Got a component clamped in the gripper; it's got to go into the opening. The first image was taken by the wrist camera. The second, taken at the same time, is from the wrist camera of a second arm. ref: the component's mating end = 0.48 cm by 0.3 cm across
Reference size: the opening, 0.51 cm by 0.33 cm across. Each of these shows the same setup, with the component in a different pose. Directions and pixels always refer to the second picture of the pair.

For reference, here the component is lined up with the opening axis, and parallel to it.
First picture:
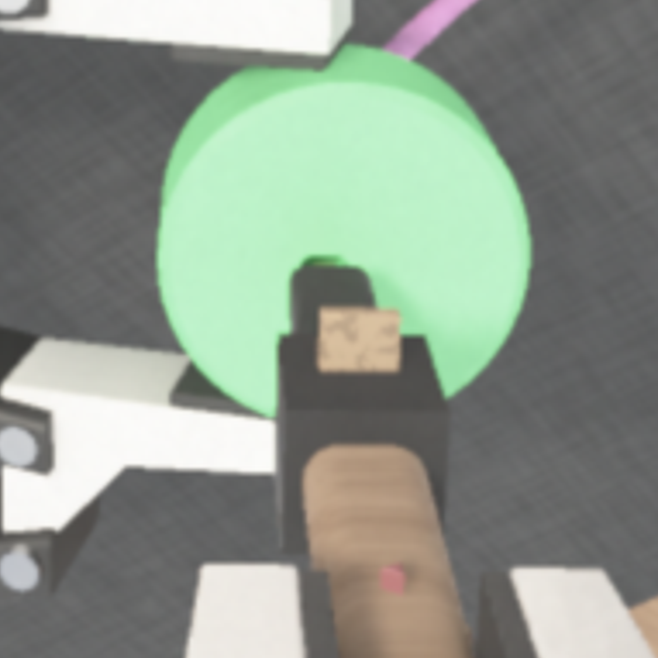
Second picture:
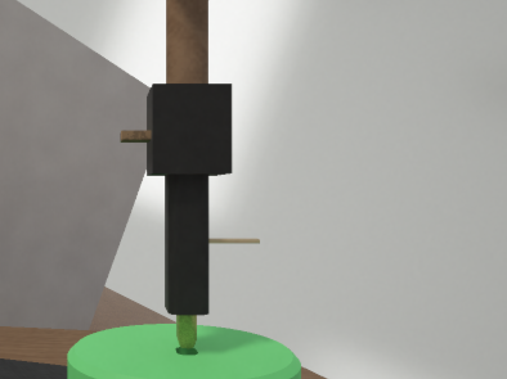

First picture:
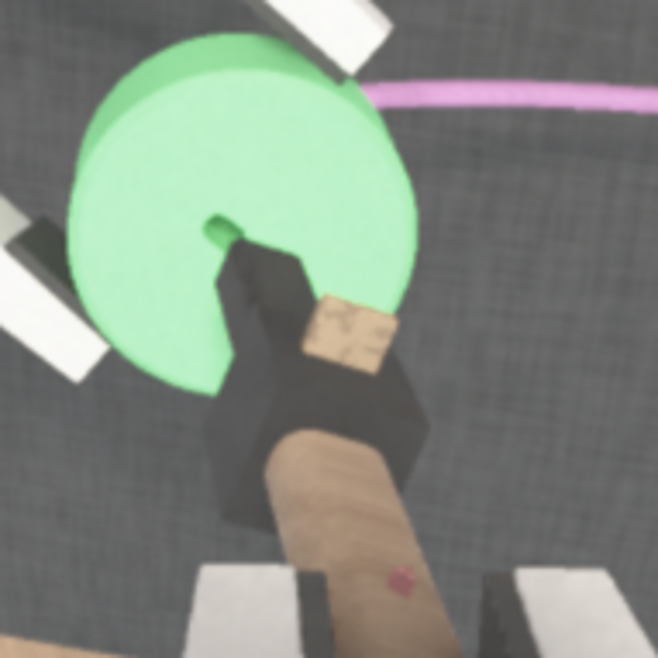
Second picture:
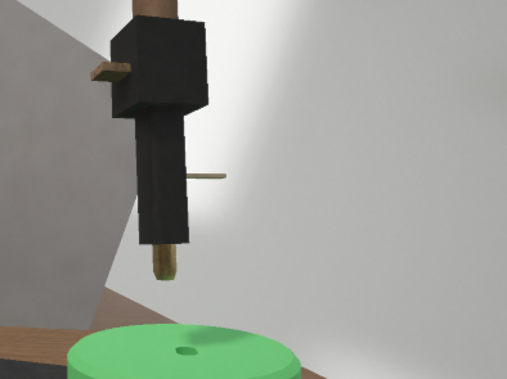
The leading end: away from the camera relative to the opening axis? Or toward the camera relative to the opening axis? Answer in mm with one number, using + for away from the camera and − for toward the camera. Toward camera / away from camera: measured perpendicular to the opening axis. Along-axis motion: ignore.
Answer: -0.5
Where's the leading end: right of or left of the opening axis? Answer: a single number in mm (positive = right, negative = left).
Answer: -3.3
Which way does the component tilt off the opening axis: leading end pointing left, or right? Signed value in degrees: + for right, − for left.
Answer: 2
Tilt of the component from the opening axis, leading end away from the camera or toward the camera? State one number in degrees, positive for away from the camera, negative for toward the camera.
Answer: -5
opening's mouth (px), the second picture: (186, 351)
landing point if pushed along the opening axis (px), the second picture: (165, 351)

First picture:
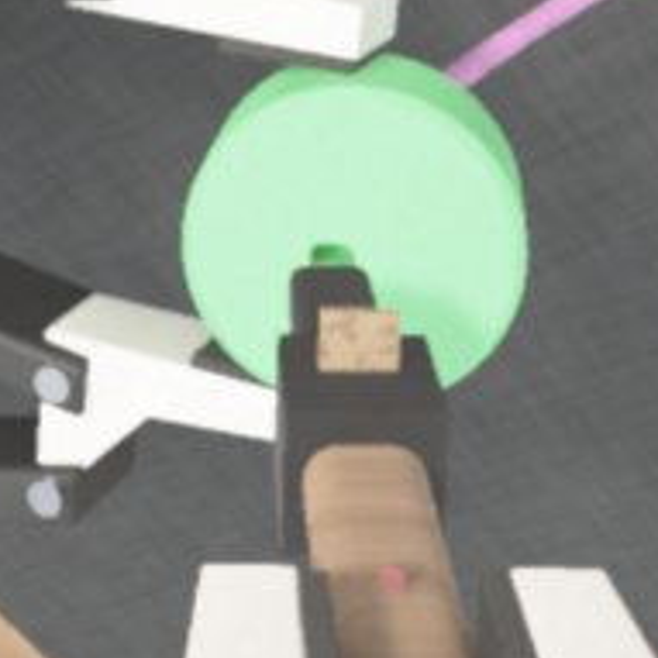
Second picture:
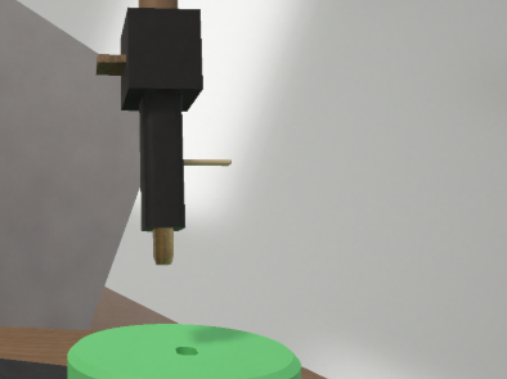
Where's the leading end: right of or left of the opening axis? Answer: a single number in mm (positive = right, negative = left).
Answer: -3.6
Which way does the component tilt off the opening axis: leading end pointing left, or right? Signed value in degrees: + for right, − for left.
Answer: 1
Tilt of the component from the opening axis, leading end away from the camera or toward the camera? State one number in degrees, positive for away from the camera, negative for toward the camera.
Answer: -9
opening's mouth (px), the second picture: (186, 351)
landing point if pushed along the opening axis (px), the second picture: (163, 350)

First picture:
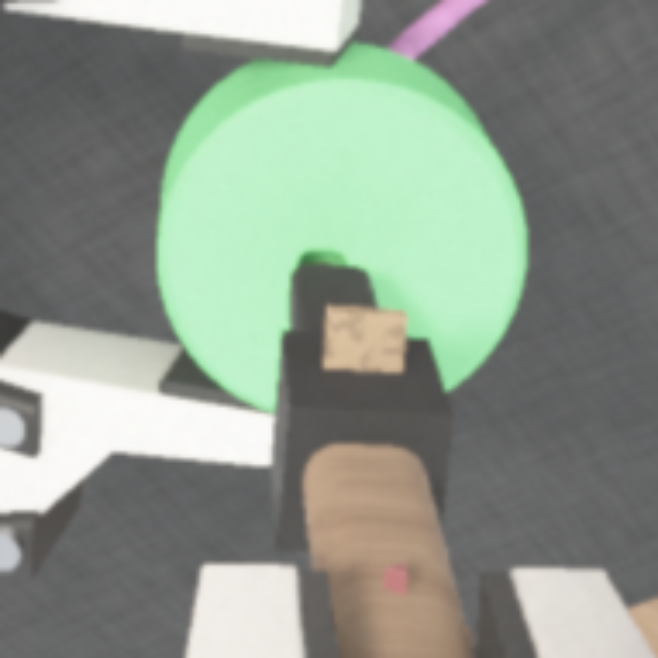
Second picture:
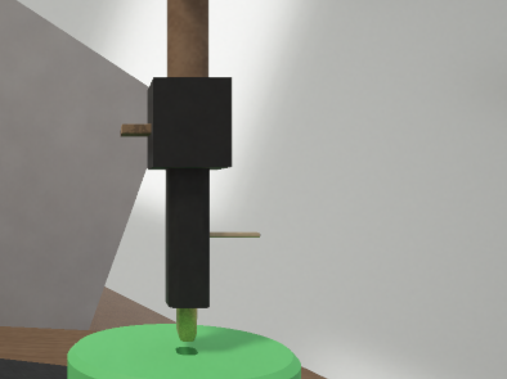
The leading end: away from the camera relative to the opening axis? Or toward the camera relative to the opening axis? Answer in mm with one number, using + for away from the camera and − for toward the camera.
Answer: 0.1
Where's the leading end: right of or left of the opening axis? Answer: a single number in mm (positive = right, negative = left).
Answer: 0.0
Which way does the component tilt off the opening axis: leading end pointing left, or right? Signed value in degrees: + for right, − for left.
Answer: 0
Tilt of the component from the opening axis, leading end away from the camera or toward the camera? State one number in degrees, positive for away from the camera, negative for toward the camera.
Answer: 0
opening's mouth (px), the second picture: (186, 351)
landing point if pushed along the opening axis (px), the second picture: (186, 350)

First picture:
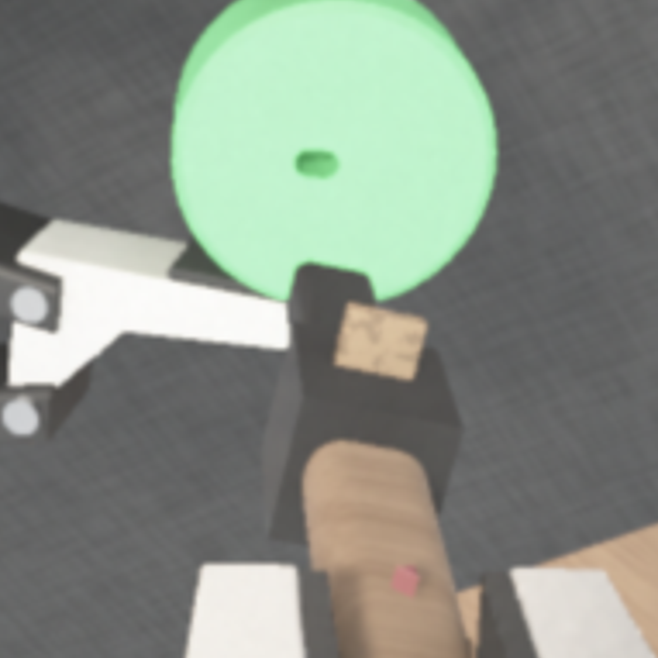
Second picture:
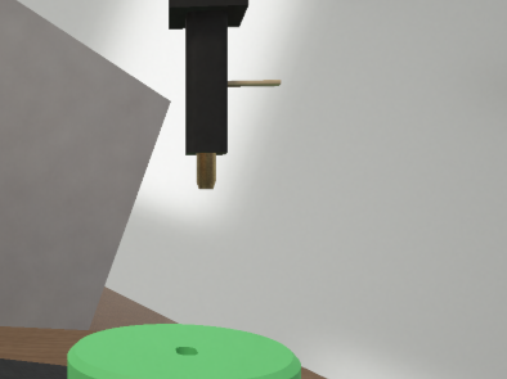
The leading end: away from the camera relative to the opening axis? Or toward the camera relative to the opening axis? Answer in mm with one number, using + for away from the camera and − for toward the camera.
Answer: -0.1
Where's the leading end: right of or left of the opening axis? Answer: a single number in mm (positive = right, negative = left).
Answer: 3.0
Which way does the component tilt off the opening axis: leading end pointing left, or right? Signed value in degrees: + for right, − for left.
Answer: 0
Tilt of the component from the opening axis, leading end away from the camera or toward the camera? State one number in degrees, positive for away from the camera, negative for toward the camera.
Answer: 0
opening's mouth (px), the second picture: (186, 351)
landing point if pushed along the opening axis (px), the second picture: (205, 352)
